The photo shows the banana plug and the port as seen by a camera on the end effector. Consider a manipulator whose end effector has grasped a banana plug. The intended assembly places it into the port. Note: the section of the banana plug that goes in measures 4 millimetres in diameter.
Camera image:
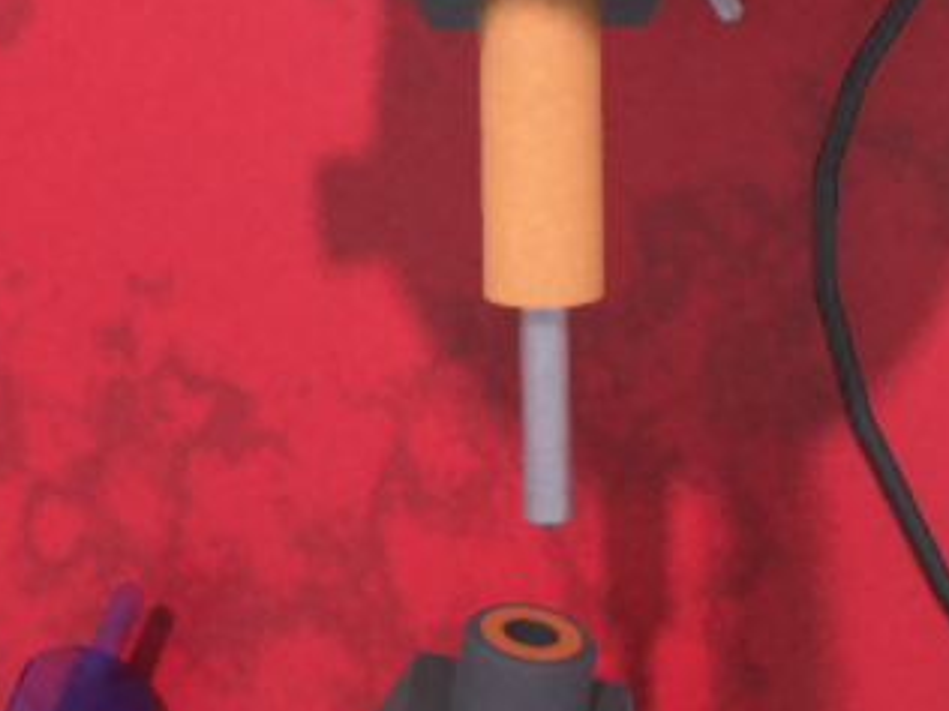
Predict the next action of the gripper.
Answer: Tilt the banana plug's tail end 10° to the right, pivoting on its leading end. Move the banana plug 1 mm further from the camera. Then push it straight in.
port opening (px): (531, 633)
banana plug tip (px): (548, 521)
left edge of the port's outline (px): (501, 627)
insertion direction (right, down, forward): [-0.15, 0.99, 0.02]
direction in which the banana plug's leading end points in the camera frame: [0.02, 1.00, 0.01]
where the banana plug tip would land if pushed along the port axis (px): (529, 639)
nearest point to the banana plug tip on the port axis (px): (549, 516)
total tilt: 10°
